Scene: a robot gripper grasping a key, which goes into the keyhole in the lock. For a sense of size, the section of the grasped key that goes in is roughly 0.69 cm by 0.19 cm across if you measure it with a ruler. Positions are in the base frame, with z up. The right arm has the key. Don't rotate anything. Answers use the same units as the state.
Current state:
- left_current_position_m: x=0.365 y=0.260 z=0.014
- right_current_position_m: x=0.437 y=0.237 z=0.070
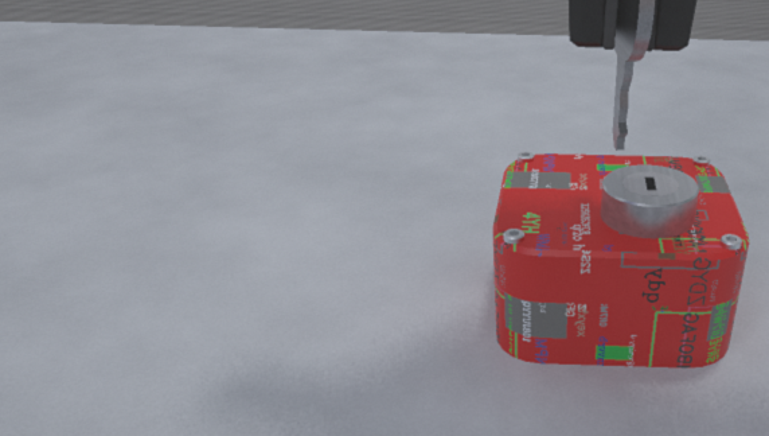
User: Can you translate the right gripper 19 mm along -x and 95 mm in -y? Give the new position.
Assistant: x=0.418 y=0.142 z=0.070

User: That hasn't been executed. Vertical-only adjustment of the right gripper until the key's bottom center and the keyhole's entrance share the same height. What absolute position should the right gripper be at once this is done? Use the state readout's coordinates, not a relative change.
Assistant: x=0.437 y=0.237 z=0.063
